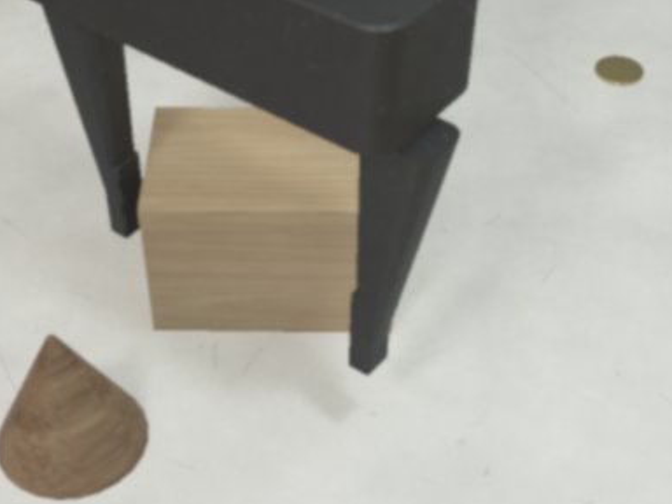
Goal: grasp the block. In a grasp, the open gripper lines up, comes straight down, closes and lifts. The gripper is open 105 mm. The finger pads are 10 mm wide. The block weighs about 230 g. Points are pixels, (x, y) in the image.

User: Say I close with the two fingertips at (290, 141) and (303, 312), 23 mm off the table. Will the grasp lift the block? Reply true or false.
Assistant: true
